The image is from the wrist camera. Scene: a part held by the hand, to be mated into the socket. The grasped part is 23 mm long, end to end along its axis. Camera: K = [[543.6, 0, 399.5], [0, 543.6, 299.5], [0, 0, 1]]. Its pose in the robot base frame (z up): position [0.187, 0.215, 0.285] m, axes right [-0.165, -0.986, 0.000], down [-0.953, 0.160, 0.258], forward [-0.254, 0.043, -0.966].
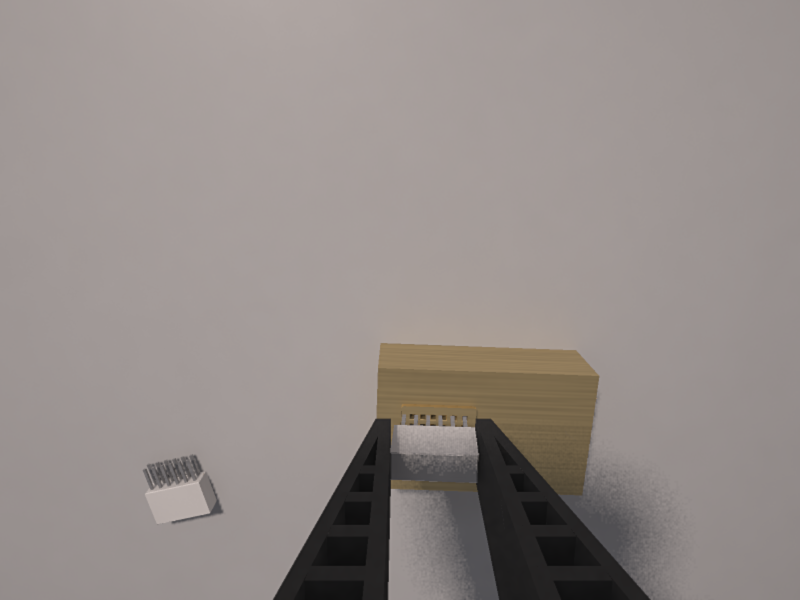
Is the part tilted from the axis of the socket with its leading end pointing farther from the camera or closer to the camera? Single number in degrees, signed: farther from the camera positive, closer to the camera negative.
0
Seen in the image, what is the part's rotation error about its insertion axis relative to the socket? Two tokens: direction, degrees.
anticlockwise 2
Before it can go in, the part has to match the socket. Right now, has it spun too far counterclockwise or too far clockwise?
counterclockwise
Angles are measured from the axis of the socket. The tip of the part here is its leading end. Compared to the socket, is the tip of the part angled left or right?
Right.
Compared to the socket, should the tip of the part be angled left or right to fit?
Left.
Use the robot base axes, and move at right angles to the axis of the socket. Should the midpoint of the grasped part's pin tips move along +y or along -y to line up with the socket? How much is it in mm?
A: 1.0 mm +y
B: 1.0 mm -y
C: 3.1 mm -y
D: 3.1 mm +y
B
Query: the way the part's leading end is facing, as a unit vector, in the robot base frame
[0.01, -0.07, -1.00]
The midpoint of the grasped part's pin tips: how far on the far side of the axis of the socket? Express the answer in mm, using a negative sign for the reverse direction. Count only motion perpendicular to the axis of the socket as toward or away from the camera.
-11.5
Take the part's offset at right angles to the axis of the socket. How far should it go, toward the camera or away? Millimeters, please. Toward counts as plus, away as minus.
-11.5 mm
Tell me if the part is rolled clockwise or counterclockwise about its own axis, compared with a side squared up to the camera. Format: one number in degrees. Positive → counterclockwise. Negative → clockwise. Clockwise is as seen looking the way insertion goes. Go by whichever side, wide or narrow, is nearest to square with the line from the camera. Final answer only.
-1
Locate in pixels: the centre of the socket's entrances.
(438, 422)
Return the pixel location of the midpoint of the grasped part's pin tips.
(434, 422)
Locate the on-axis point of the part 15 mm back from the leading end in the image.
(434, 450)
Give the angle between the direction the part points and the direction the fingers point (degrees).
4
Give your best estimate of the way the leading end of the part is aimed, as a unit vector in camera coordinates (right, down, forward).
[0.06, -0.27, 0.96]
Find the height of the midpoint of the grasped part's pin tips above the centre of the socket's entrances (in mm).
21.5
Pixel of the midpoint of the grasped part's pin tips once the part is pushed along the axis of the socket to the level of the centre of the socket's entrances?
(430, 391)
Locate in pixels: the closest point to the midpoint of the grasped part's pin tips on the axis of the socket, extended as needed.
(443, 456)
